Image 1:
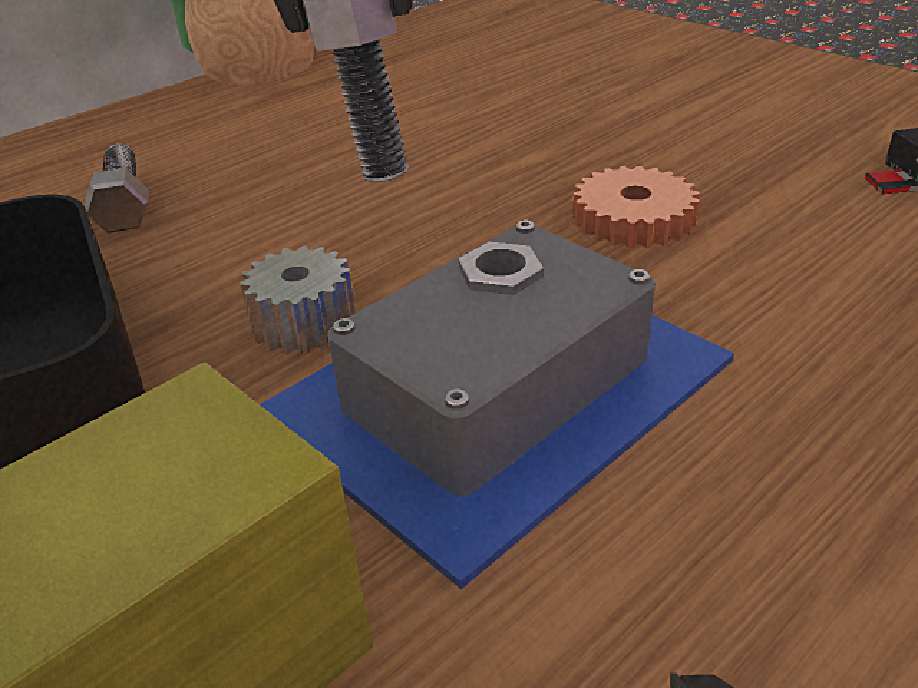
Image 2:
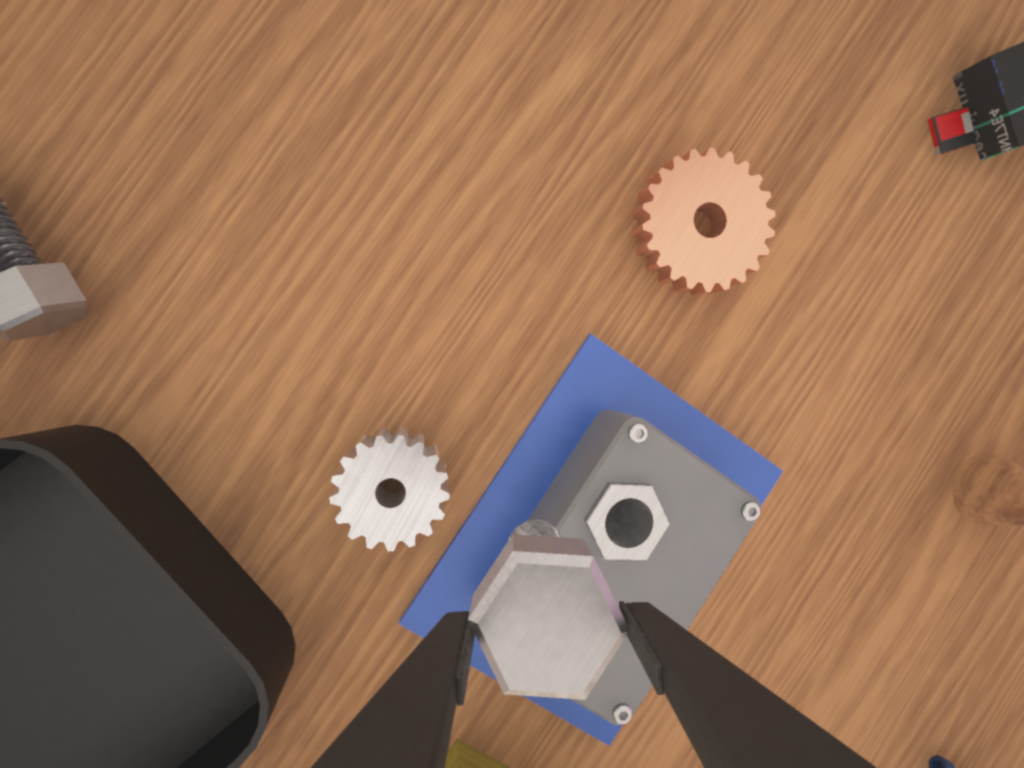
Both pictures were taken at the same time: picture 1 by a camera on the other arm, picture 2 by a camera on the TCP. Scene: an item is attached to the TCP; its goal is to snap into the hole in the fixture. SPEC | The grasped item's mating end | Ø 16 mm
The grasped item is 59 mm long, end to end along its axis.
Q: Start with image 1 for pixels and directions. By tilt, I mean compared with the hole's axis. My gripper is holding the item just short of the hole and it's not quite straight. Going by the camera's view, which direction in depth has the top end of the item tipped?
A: Away from the camera

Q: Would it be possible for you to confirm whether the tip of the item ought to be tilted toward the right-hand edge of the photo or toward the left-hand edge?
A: It ought to be tilted toward the left-hand edge.

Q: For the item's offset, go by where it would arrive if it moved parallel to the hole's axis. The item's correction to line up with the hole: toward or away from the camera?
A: Toward

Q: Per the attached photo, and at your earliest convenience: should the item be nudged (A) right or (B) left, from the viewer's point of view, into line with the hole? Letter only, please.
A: A
